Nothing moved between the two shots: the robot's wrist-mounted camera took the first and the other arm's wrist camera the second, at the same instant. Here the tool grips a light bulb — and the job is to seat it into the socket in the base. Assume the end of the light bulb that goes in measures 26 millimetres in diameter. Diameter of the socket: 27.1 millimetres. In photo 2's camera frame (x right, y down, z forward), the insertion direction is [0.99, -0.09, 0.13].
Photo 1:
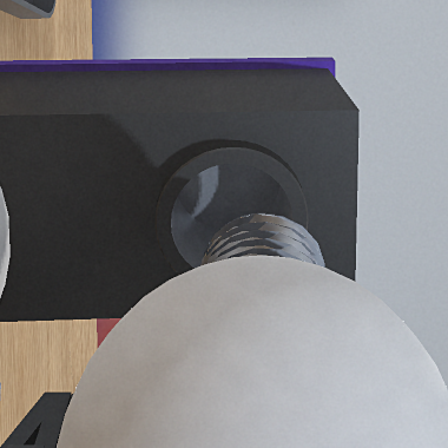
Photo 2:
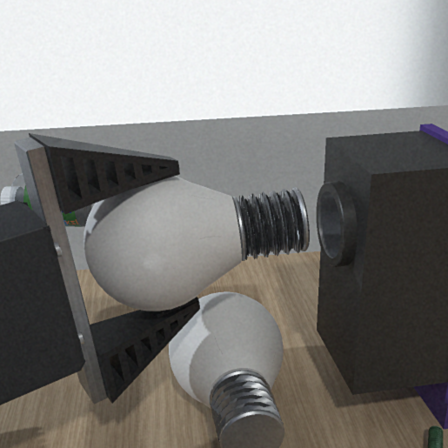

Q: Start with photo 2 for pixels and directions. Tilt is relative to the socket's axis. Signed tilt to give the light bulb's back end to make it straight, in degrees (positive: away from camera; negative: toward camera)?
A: -4.1°
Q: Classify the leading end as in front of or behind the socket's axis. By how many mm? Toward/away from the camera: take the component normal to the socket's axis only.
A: in front, 6.7 mm
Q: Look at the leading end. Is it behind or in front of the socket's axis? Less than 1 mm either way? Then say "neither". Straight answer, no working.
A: in front
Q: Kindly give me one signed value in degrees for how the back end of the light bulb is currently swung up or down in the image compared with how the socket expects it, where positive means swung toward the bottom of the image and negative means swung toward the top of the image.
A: +3.3°
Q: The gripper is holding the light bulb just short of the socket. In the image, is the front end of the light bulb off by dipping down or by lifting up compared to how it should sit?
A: up
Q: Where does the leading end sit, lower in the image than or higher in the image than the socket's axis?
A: higher
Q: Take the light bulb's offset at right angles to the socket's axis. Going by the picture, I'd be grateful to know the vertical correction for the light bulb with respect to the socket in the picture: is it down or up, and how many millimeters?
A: Down, 3.2 mm
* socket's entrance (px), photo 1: [232, 222]
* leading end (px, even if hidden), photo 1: [262, 270]
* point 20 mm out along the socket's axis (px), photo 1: [236, 265]
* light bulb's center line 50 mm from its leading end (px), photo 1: [261, 432]
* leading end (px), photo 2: [301, 219]
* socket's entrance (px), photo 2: [328, 224]
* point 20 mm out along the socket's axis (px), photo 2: [280, 229]
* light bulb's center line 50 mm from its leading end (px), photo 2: [173, 238]
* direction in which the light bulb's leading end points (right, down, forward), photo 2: [0.99, -0.15, 0.05]
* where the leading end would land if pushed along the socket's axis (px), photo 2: [333, 216]
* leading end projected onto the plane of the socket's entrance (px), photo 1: [257, 242]
